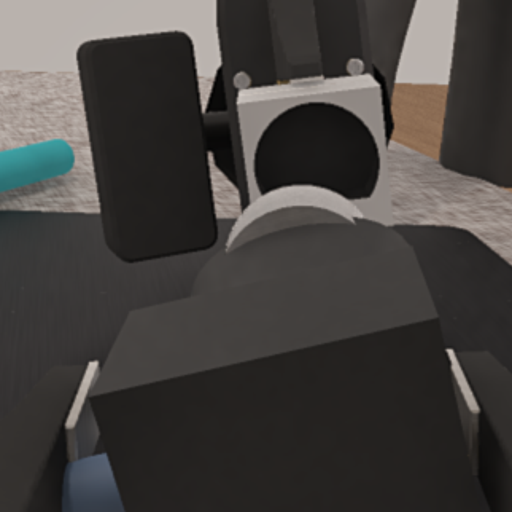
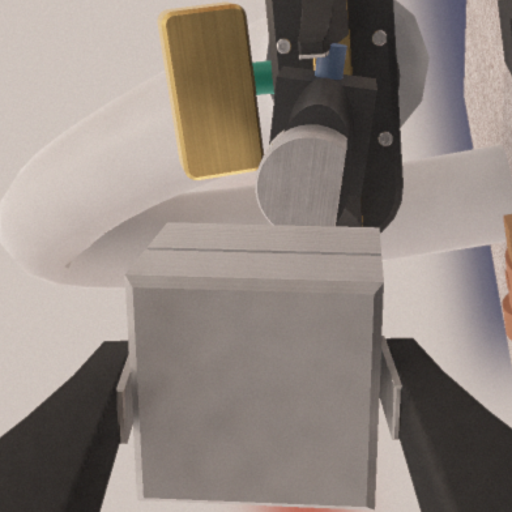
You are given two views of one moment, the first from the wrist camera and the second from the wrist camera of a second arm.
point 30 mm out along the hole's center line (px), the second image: [288, 261]
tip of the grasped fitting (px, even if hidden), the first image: [302, 258]
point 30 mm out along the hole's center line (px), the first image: [325, 196]
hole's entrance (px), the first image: [316, 165]
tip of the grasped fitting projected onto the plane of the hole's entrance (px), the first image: [290, 177]
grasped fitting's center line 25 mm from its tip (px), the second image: [314, 161]
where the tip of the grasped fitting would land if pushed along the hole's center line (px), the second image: [285, 287]

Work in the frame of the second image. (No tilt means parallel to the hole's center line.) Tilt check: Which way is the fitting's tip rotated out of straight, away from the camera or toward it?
The tip is rotated 2.1° away from the camera.

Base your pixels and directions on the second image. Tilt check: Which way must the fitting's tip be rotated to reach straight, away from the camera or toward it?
The tip must be rotated 2.1° toward the camera.

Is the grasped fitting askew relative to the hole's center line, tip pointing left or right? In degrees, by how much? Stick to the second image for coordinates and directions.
0.5 deg right
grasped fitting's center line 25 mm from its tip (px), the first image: [301, 313]

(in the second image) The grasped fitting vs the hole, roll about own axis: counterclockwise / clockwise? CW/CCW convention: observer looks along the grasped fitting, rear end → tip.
counterclockwise
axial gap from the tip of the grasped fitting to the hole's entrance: 62.1 mm

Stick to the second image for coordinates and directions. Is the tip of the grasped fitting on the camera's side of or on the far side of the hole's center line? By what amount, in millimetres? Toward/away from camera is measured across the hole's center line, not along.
5.8 mm to the camera's side

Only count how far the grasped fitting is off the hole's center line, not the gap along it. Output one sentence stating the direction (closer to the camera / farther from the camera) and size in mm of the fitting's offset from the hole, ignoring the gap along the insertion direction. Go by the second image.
The fitting is 5.8 mm closer to the camera.
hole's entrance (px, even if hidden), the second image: [272, 324]
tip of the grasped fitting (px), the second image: [309, 189]

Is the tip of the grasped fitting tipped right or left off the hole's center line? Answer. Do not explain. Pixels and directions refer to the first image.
right

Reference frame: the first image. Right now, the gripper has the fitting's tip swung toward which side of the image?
Right
